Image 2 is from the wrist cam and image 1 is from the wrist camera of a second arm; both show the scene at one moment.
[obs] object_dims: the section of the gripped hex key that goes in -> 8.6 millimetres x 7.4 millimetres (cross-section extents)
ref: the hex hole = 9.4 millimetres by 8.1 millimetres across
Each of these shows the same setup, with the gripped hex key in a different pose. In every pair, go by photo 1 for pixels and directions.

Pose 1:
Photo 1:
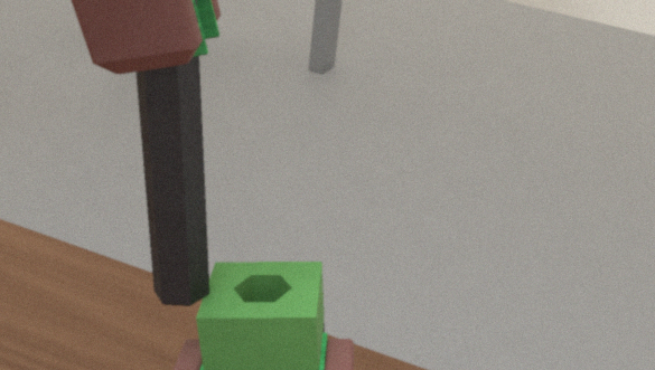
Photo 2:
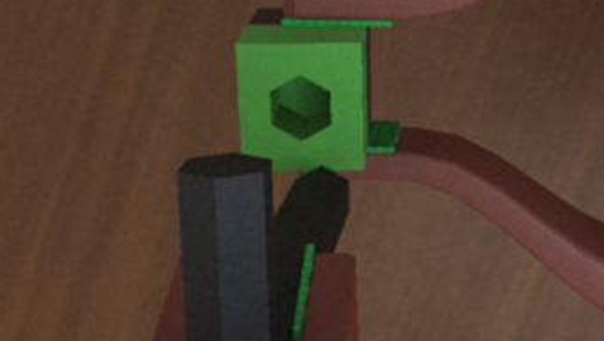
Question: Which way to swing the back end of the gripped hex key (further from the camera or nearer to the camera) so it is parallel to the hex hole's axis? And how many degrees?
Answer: 2° nearer
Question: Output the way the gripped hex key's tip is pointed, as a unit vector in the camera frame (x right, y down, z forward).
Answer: [-0.07, 0.88, 0.46]

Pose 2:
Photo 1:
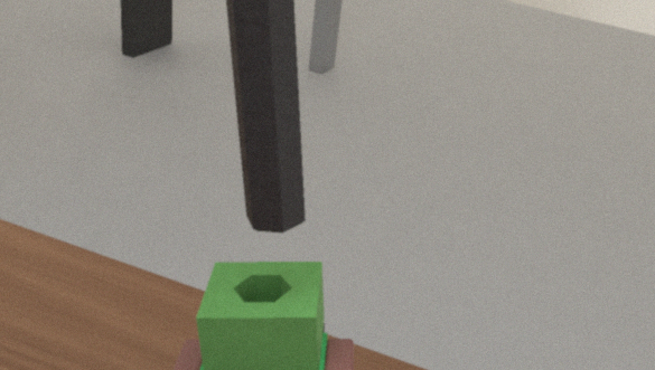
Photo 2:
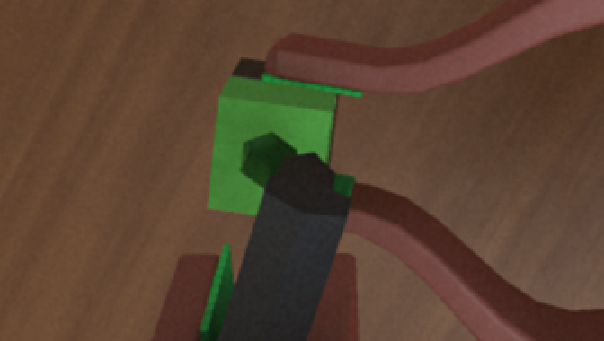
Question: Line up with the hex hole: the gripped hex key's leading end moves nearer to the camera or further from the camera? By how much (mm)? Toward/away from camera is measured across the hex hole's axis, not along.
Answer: 7.0 mm further
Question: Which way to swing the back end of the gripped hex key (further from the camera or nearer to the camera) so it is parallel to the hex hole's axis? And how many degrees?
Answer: 0°
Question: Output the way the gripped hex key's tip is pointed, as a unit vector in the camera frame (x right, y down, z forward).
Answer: [-0.01, 0.86, 0.51]

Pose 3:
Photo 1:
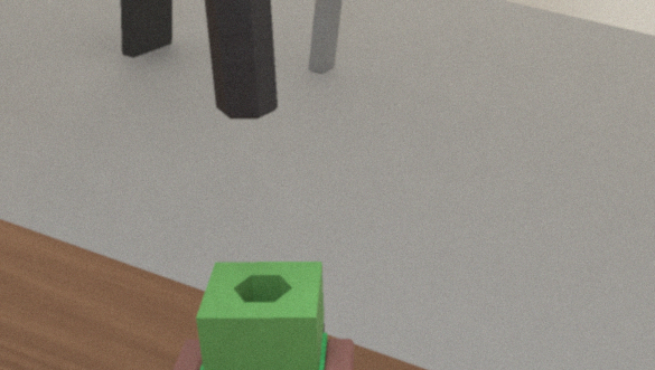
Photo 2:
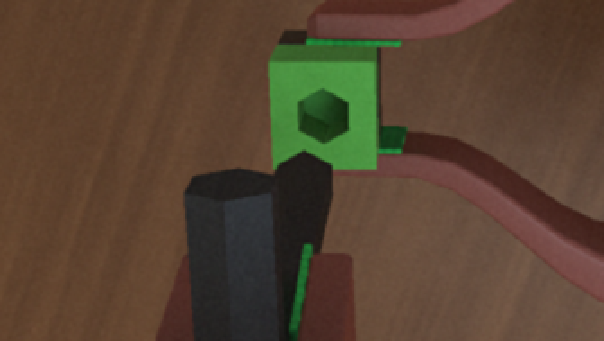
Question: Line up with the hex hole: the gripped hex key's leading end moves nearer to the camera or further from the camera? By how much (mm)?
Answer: 0.0 mm
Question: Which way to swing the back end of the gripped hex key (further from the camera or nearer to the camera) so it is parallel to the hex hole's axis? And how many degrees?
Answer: 0°
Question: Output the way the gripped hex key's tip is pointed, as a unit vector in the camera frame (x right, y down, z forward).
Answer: [-0.01, 0.86, 0.51]

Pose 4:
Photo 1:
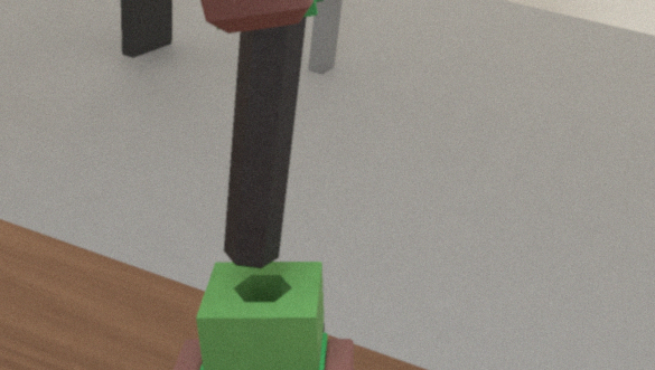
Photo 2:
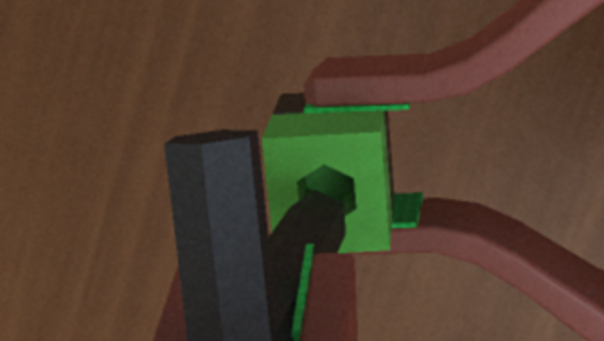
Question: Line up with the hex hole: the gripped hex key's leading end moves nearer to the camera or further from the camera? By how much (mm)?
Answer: 1.1 mm nearer
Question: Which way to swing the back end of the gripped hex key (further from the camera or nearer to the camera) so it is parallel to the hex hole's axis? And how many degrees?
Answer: 0°
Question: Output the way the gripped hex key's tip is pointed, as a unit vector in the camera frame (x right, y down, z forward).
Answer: [-0.16, 0.86, 0.48]
